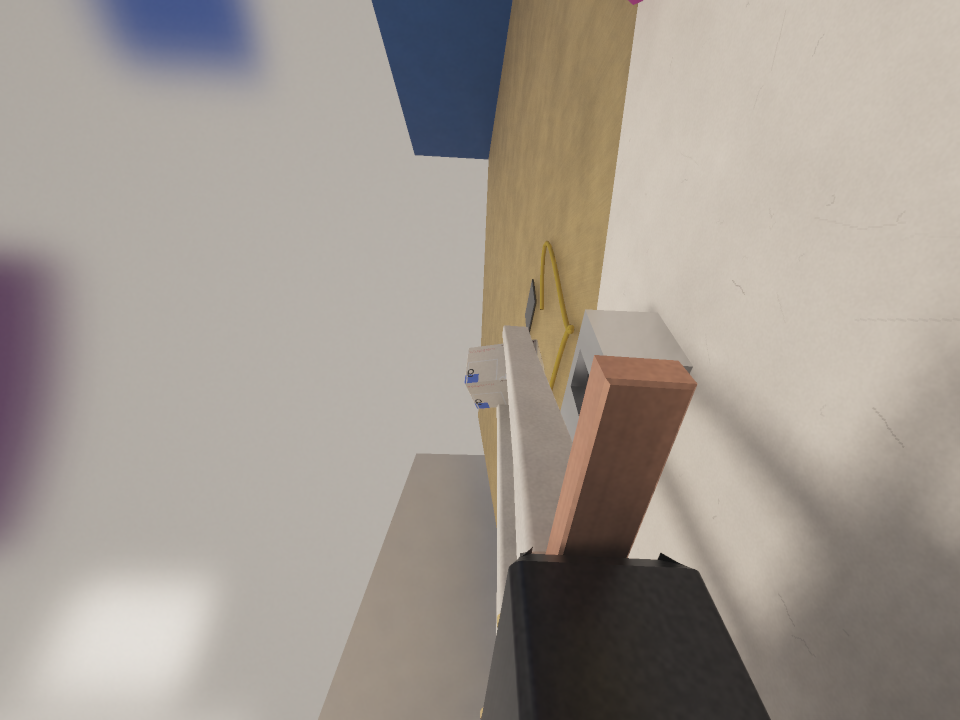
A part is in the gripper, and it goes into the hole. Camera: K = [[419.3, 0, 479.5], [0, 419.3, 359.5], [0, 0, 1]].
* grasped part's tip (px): [541, 371]
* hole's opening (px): [580, 383]
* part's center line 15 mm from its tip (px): [504, 375]
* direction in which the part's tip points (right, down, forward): [0.96, -0.12, -0.25]
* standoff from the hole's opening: 15.0 mm
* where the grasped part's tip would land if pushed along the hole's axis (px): [579, 372]
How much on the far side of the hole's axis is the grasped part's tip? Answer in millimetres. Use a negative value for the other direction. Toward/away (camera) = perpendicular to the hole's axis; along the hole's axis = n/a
1.7
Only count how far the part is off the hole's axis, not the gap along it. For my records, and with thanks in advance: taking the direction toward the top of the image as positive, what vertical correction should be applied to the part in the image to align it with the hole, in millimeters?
-4.5 mm
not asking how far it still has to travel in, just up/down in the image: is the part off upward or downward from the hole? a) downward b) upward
b
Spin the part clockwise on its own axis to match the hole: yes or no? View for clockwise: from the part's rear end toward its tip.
no
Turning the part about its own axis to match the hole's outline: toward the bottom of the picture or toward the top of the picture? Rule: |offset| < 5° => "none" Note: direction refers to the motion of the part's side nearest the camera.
up
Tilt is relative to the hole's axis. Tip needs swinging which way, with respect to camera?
Away from the camera.
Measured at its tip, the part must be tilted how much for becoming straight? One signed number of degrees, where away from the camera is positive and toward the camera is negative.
+17°
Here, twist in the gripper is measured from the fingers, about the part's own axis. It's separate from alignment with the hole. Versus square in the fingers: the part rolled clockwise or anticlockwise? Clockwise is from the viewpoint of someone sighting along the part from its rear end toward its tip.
clockwise
